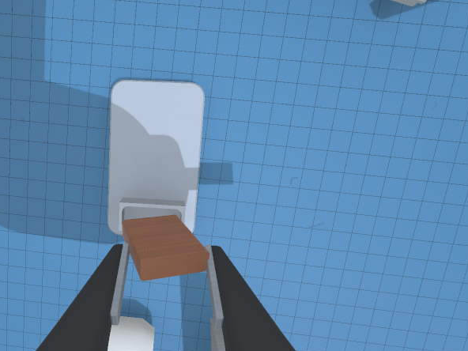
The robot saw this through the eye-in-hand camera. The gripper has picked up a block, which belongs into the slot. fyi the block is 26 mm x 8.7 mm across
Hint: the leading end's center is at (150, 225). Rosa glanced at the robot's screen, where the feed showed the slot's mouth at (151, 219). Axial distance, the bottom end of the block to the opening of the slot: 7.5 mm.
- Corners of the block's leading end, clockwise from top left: (122, 219), (177, 214), (176, 231), (122, 237)

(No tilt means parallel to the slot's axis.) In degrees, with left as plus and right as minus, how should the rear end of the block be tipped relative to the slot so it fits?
+20°

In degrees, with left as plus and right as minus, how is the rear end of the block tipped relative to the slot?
-20°

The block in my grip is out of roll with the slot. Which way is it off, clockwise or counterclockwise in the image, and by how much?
Counterclockwise, by 3°.

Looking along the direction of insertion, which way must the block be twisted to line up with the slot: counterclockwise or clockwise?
clockwise
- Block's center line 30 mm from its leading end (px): (172, 261)

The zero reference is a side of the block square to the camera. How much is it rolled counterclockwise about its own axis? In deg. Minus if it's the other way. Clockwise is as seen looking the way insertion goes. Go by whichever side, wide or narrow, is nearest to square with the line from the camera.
-29
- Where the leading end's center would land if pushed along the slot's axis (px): (151, 221)

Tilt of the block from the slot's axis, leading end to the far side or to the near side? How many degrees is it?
Near side, 6°

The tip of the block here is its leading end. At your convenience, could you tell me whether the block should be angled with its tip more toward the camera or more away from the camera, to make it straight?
Away
